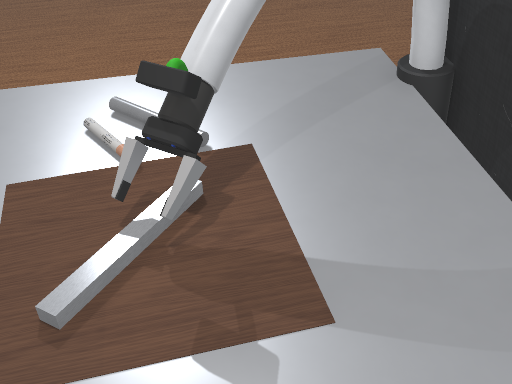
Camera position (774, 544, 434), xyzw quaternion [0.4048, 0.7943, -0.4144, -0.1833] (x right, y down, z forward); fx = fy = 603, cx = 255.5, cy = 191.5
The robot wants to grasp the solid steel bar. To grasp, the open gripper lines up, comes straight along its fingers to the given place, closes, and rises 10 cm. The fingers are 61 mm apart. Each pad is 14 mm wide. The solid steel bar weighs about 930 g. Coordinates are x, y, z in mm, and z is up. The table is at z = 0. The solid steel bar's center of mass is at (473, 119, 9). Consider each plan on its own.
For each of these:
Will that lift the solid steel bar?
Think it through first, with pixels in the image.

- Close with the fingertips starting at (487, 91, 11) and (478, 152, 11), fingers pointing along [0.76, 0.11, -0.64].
Open fingertips: (102, 238) and (147, 255)
Their height above the table: 11 mm
Way in: clear.
The fingers overlap it by 19 mm from their tips.
Width at the pads: 26 mm
Once gripped, the pads press on it head-on.
Weight: about 930 g
Center of mass: (129, 242)
The pads can hold that.
Answer: Yes.

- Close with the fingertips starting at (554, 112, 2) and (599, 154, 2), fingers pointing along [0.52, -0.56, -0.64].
Open fingertips: (67, 289) and (57, 335)
Their height above the table: 2 mm
Way in: a finger hits the solid steel bar at (93, 273).
Answer: No.

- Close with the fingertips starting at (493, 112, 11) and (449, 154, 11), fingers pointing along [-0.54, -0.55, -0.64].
Open fingertips: (111, 248) and (168, 241)
Their height above the table: 11 mm
Way in: a finger hits the solid steel bar at (107, 255).
Answer: No.

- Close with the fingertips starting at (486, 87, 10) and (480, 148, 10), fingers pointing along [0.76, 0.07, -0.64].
Open fingertips: (101, 237) and (143, 255)
Their height above the table: 10 mm
Way in: clear.
The fingers overlap it by 21 mm from their tips.
Width at the pads: 26 mm
Once gripped, the pads press on it head-on.
Weight: about 930 g
Center of mass: (129, 242)
The pads can hold that.
Answer: Yes.

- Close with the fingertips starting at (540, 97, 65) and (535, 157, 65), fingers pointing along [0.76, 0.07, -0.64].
Open fingertips: (53, 228) and (99, 248)
Their height above the table: 65 mm
Way in: clear.
Between the pads: nothing. They close 54 mm to the side of it.
Answer: No.

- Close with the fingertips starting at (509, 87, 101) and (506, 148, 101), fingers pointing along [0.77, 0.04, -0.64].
Open fingertips: (64, 180) and (108, 199)
Their height above the table: 101 mm
Way in: clear.
Between the pads: nothing. They close 101 mm to the side of it.
Answer: No.
